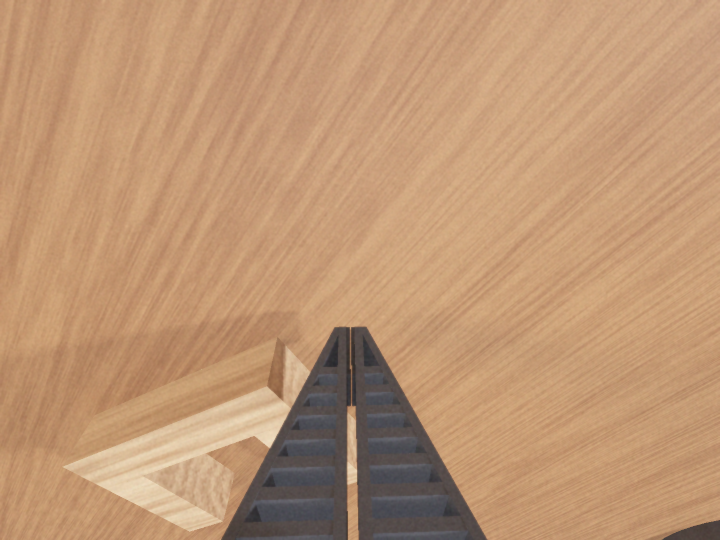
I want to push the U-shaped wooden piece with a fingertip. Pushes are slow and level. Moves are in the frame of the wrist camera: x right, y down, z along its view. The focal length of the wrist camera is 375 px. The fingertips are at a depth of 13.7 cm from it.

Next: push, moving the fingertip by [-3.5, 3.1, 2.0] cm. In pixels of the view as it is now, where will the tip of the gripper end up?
[268, 406]

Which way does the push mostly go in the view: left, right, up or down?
left

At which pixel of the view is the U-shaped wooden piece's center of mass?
[216, 438]

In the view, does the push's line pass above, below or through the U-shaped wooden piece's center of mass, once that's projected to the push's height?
Through it

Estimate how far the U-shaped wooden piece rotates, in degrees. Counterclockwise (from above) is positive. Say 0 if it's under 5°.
0

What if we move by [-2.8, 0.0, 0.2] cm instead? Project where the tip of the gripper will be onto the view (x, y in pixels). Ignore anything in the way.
[276, 341]
